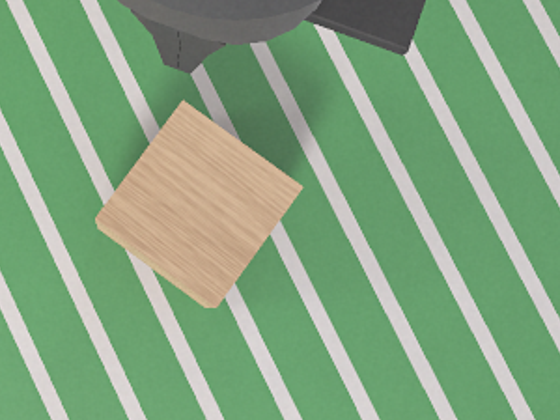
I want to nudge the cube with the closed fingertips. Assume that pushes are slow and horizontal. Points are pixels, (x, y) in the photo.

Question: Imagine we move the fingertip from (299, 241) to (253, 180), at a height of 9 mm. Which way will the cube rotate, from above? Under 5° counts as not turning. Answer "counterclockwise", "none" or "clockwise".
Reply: counterclockwise
